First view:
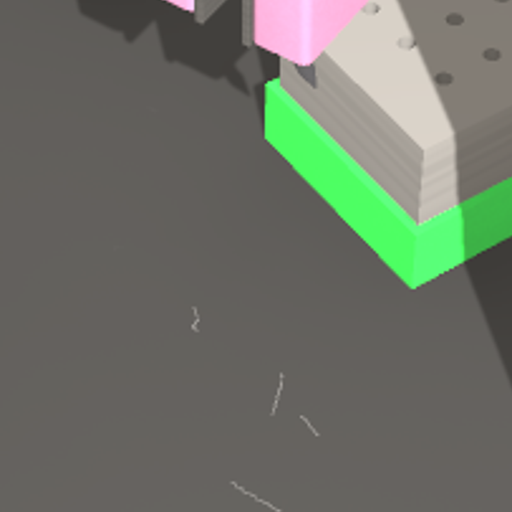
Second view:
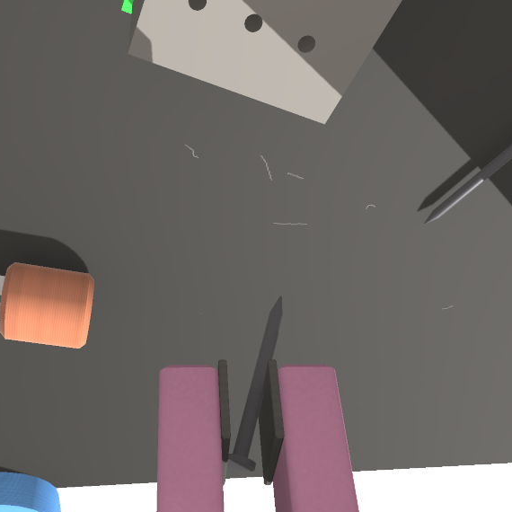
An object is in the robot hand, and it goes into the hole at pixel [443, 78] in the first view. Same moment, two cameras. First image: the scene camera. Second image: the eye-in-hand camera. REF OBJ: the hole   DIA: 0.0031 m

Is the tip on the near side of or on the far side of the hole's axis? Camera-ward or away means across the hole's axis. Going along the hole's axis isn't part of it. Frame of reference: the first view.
near side
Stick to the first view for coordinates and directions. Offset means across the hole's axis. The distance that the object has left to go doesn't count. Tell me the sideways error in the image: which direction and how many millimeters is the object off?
Left, 20.3 mm
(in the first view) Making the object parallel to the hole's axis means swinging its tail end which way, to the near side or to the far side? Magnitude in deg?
far side, 3 degrees
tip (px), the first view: [315, 87]
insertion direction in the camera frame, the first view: [-0.02, 0.72, 0.70]
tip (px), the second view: [280, 296]
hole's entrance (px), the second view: [306, 44]
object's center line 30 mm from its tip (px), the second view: [243, 441]
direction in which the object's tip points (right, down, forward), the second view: [0.27, -0.88, 0.39]
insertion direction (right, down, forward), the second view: [-0.01, -0.79, 0.61]
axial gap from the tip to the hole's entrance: 26.1 mm
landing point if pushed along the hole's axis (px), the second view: [269, 207]
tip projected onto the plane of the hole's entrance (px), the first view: [310, 203]
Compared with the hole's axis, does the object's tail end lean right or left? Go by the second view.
left
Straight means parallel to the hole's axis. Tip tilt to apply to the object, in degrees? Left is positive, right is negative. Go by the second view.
+19°
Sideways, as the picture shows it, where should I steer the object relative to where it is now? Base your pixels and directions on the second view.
Further right
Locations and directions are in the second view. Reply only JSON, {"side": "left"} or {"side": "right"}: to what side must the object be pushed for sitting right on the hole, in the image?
{"side": "right"}
